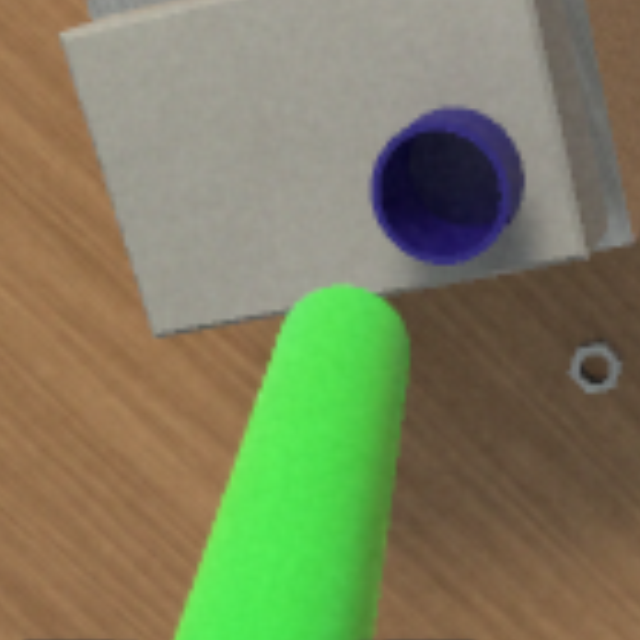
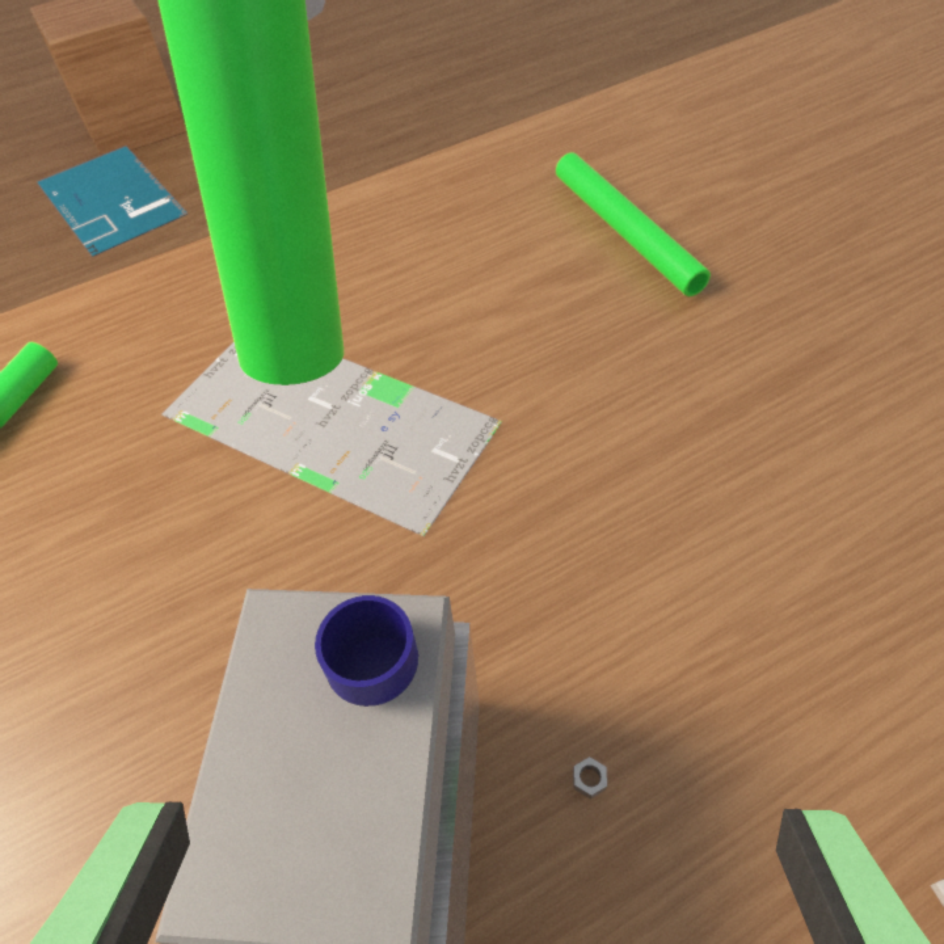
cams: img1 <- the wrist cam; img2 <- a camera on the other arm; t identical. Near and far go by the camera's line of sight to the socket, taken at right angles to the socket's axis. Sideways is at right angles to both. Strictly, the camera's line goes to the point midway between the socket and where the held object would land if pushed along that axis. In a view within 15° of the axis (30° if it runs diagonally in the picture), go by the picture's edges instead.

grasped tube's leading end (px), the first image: (344, 350)
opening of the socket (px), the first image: (439, 194)
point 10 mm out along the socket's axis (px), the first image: (424, 209)
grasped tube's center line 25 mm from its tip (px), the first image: (326, 425)
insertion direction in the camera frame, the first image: [0.20, -0.45, 0.87]
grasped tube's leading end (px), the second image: (291, 354)
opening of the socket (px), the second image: (363, 639)
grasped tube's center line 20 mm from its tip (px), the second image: (269, 220)
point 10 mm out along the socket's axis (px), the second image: (356, 619)
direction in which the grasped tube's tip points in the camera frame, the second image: [-0.02, 0.73, 0.68]
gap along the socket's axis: 80.0 mm
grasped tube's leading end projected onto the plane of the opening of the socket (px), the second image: (375, 608)
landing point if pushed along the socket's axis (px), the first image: (489, 195)
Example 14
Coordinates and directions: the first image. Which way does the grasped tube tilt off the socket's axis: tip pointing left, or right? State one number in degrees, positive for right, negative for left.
-11.6
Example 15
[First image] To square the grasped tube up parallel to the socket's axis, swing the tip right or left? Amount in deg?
11.6° right
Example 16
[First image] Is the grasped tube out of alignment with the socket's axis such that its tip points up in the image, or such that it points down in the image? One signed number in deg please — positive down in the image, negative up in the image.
-0.4
